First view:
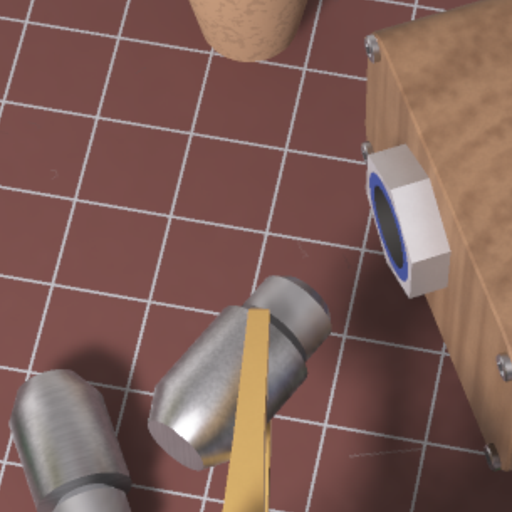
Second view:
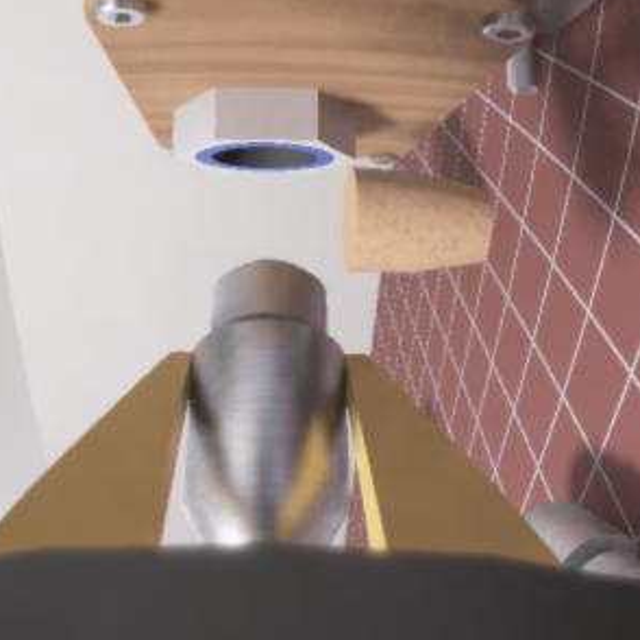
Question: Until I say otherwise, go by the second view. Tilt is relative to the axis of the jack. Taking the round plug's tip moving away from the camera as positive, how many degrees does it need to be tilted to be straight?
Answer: -33°
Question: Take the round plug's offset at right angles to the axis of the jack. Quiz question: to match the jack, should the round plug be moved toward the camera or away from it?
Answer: Away from it
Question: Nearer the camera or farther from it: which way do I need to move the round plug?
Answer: Farther from it.
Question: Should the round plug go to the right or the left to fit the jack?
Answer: It should go to the left.
